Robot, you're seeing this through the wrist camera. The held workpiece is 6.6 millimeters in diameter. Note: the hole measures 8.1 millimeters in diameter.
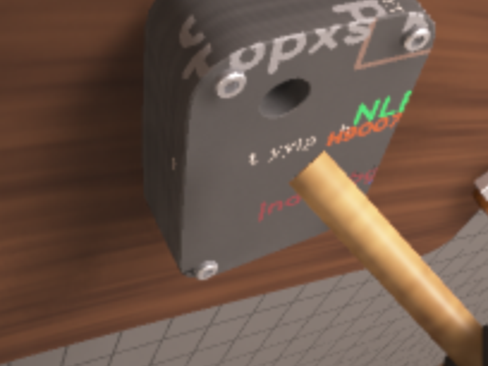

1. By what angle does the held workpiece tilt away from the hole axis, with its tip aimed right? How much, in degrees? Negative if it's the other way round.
-11
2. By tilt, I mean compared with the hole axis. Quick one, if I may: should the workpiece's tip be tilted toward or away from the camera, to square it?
Away
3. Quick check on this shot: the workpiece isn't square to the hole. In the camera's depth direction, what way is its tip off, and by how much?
Toward the camera, 30°
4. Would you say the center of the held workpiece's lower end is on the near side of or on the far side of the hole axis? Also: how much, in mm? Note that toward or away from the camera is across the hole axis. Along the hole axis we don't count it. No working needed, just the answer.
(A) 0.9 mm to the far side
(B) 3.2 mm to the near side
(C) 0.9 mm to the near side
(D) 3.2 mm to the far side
B
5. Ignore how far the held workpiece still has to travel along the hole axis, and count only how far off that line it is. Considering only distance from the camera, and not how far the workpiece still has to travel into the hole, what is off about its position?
It is too close to the camera
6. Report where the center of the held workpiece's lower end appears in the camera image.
(306, 167)
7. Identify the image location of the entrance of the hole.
(285, 98)
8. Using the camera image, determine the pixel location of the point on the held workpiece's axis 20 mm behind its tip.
(402, 272)
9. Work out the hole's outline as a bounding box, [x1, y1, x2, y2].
[260, 79, 309, 117]
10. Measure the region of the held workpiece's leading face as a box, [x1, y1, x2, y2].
[288, 150, 324, 183]
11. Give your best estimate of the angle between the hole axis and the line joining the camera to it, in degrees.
57
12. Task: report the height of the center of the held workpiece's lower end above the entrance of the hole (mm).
13.5
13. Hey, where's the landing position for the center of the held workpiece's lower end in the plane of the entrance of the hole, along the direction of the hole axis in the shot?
(264, 97)
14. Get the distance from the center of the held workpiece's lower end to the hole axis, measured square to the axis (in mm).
4.1
